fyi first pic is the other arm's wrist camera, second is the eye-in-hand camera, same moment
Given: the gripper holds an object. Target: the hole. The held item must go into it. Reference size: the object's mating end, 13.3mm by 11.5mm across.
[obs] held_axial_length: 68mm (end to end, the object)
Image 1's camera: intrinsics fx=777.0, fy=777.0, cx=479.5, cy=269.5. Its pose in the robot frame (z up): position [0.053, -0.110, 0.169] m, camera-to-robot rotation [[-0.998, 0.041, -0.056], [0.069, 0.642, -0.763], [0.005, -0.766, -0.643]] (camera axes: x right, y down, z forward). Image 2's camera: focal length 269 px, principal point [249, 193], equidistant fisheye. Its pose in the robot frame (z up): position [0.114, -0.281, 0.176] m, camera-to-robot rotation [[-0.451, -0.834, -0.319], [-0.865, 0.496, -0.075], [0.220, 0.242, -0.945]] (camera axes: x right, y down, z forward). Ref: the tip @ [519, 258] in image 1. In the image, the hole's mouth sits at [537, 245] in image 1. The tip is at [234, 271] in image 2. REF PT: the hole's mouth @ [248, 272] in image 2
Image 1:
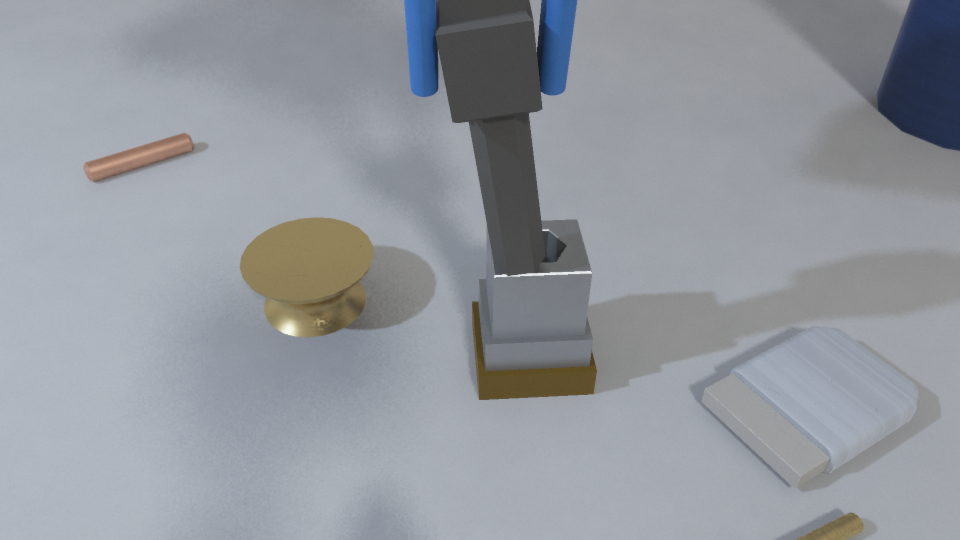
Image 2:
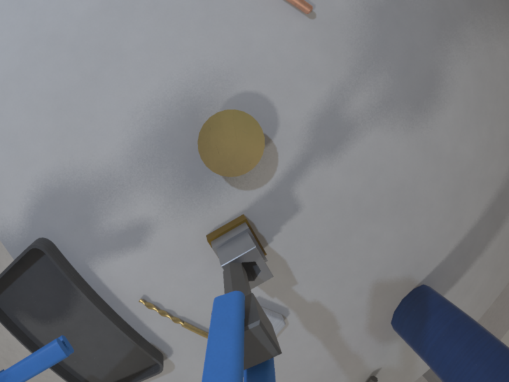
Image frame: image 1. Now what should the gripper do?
Tilt the object's rear end 8 degrees right and 4 degrees away from the camera, pivoting on its tip. Move the object 4 mm right and 7 mm away from the camera. Then guide it straight in.
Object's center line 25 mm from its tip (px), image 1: [507, 180]
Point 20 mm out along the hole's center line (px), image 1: [541, 182]
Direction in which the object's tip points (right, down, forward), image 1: [0.14, 0.73, 0.67]
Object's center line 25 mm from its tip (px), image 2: [238, 292]
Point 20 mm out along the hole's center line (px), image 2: [256, 291]
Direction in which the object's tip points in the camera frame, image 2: [-0.12, -0.13, 0.98]
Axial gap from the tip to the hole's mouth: 1 mm
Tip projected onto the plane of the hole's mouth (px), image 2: [234, 270]
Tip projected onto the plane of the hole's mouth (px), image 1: [519, 262]
